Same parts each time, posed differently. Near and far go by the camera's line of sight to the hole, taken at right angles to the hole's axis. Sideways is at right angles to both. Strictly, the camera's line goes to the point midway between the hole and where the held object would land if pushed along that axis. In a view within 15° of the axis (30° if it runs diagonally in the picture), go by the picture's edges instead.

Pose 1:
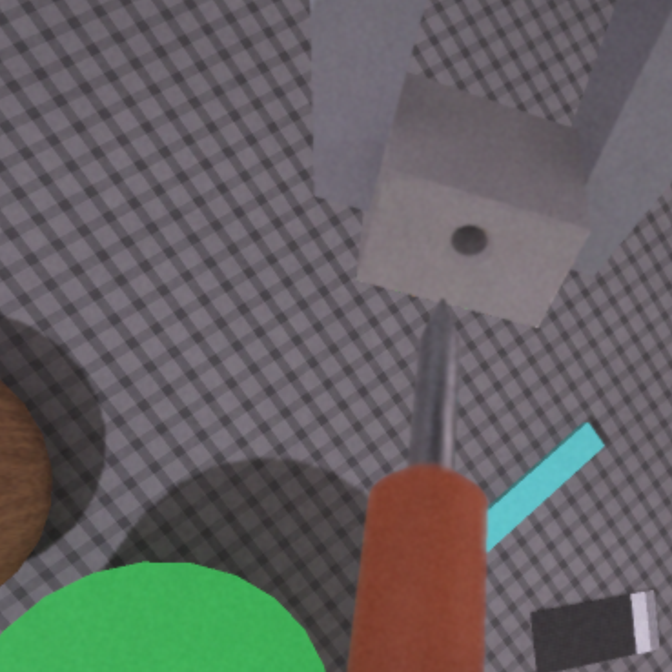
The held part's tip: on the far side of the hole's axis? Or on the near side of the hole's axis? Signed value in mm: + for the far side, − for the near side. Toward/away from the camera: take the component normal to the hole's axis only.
-5.8

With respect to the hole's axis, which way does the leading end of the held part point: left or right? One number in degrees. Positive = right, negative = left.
1.9

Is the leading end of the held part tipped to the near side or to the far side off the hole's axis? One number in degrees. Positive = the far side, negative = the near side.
-0.1
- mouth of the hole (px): (469, 245)
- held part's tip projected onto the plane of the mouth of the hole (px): (445, 204)

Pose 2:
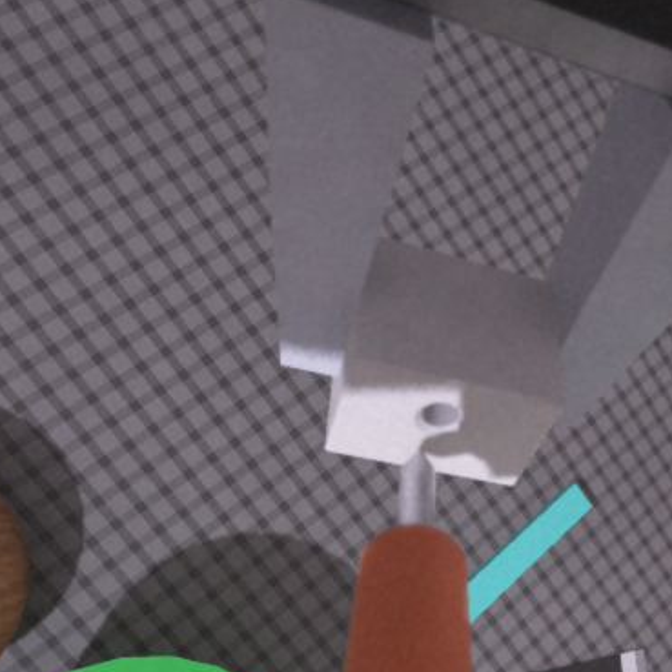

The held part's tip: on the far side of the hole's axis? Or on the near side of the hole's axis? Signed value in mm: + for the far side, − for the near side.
5.8

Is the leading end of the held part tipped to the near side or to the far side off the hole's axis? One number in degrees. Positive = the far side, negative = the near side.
25.5
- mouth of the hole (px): (440, 420)
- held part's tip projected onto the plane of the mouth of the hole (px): (419, 449)

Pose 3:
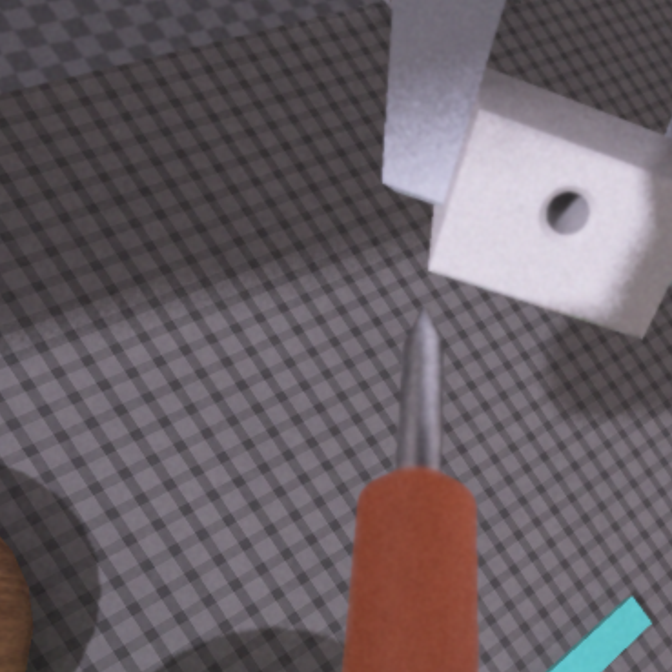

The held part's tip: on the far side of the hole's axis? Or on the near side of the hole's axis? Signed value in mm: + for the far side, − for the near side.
8.0

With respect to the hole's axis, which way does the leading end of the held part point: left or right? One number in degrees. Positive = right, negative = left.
1.4

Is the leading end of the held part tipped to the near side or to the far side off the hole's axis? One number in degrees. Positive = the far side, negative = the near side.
-15.8
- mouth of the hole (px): (568, 216)
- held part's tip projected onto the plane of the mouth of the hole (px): (425, 300)

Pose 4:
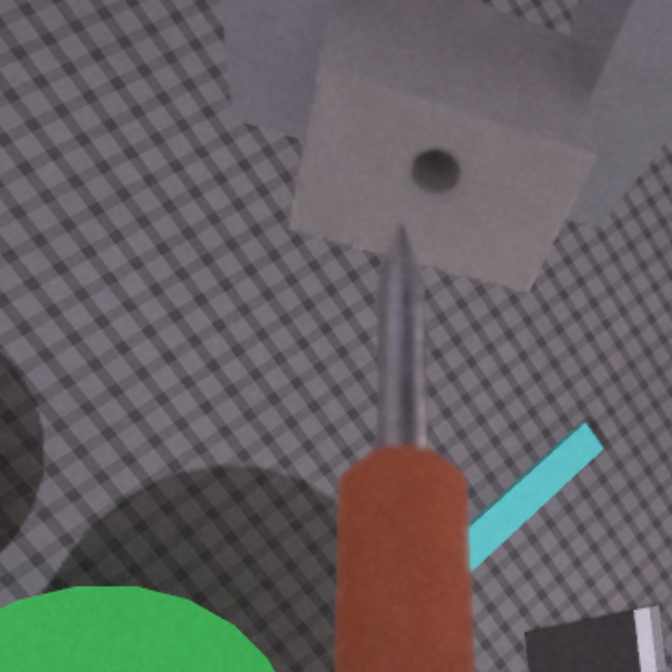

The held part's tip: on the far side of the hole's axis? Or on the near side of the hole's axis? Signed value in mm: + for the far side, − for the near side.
3.5

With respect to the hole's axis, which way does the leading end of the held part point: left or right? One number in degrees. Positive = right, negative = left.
-2.5

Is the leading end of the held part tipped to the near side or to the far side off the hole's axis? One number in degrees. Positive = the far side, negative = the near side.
-13.6
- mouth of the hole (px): (435, 177)
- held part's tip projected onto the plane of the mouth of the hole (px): (401, 206)

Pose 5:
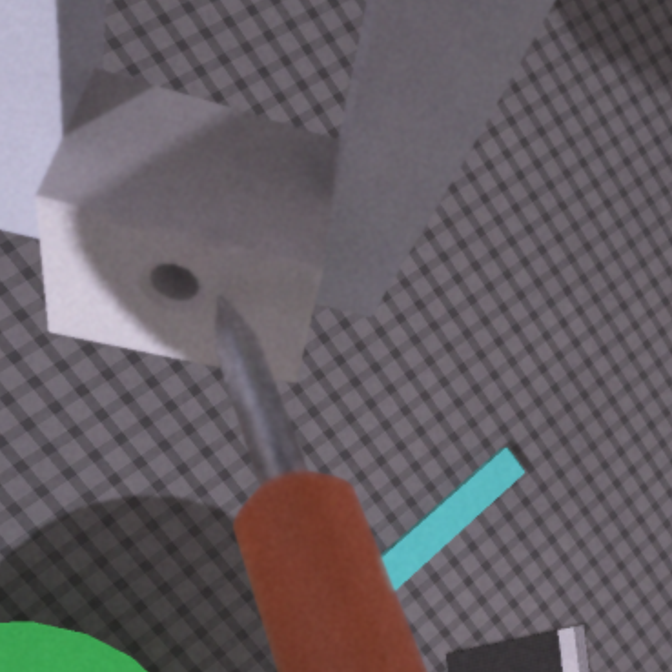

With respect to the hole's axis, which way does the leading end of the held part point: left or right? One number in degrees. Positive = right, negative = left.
-21.5
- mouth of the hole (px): (173, 288)
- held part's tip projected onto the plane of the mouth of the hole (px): (221, 294)

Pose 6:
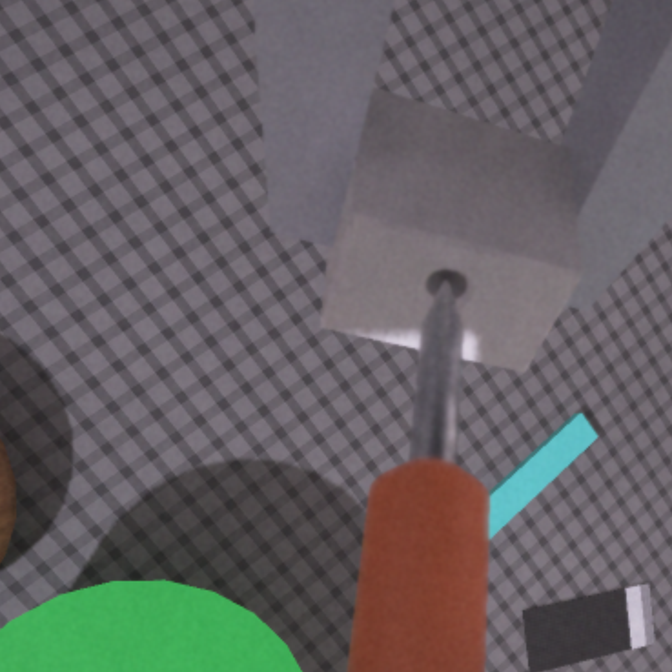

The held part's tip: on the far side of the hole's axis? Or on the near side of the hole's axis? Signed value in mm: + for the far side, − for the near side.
-4.0

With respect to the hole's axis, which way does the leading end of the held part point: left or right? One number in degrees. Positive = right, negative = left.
3.0

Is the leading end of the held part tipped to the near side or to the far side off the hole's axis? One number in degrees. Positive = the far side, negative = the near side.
-0.2
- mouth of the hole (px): (446, 290)
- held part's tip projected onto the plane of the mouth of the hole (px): (446, 263)

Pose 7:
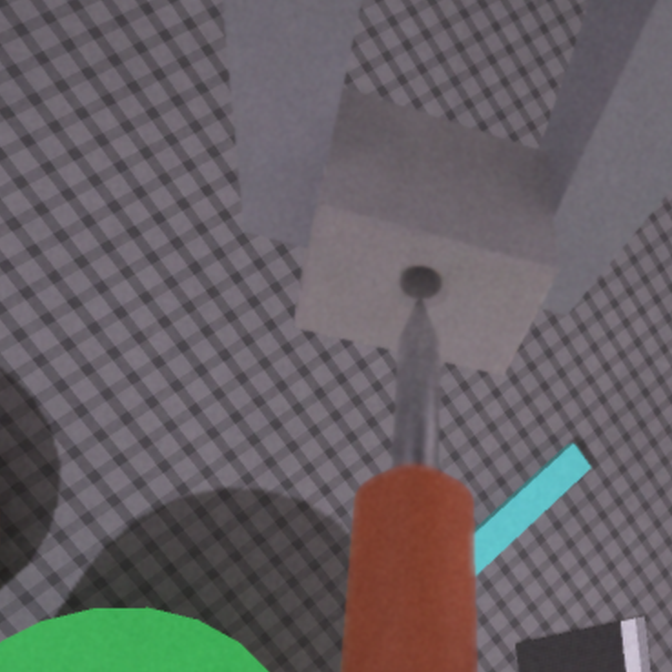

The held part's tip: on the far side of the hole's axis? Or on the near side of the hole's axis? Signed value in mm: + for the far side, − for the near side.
0.0

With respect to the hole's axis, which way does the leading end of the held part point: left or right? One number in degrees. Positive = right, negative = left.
0.0

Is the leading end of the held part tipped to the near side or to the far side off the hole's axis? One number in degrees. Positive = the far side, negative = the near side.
0.0
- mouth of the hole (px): (420, 288)
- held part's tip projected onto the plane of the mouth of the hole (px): (420, 288)

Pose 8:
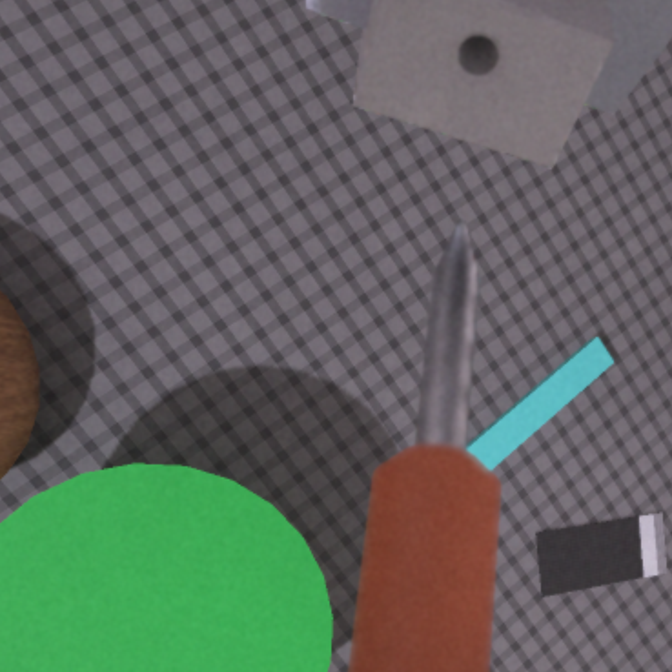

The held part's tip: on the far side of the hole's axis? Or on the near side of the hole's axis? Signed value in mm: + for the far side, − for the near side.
-0.6

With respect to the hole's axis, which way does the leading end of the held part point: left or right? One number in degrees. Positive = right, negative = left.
3.8

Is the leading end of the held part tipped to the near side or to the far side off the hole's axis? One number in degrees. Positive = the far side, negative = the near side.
-11.0
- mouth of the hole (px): (478, 60)
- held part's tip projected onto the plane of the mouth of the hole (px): (464, 54)
